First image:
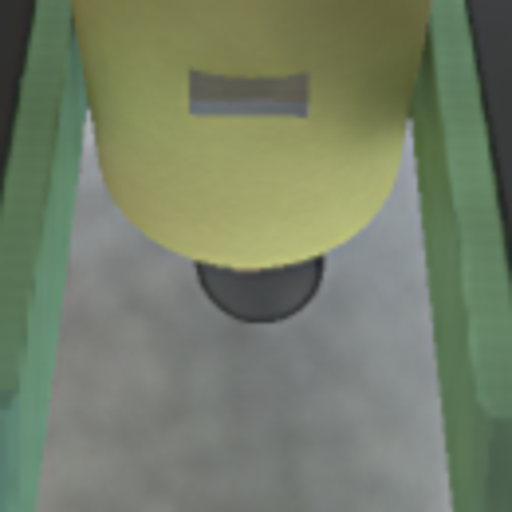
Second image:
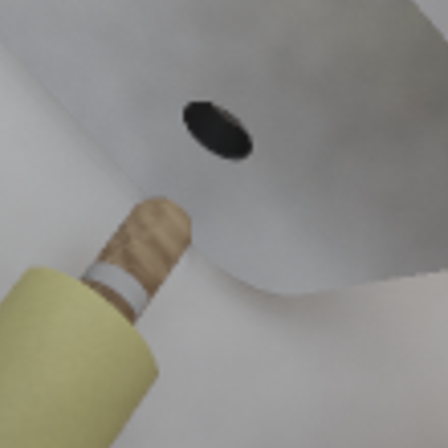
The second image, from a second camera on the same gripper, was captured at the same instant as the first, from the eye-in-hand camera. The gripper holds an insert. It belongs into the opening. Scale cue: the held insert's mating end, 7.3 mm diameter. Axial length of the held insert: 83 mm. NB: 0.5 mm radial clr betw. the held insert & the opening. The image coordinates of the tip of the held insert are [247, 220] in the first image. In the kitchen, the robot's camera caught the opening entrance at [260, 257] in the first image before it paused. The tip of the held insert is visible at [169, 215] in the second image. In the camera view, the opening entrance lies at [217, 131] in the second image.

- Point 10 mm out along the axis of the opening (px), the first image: [264, 212]
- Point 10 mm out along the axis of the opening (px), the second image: [169, 191]
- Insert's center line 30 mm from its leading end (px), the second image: [15, 429]
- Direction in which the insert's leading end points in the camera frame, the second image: [0.56, -0.68, 0.46]
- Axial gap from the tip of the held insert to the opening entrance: 12.8 mm
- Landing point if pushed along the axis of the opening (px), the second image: [231, 136]
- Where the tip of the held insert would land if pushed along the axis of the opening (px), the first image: [243, 277]
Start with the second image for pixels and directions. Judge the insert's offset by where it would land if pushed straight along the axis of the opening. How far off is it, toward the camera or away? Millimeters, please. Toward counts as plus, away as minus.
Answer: +0.9 mm
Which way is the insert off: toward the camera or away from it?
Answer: Toward the camera, 0.9 mm.
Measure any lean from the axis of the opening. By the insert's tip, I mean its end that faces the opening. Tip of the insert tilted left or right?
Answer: Left
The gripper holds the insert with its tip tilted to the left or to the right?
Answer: The tip is tilted to the left.
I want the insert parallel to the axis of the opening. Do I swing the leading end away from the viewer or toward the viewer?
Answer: Toward
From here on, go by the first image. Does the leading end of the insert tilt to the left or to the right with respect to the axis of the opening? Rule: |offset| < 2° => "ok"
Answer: ok
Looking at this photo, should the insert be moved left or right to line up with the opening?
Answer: It should be moved right.
